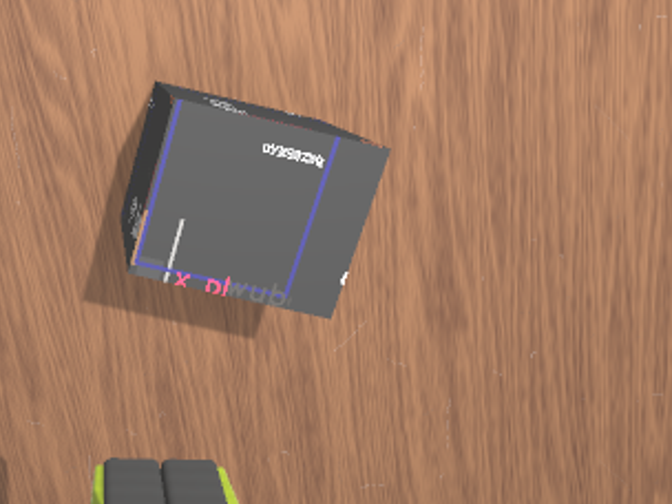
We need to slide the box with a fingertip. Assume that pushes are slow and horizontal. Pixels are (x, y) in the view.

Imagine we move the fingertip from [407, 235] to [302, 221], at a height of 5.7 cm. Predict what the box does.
It slides along with almost no turn.
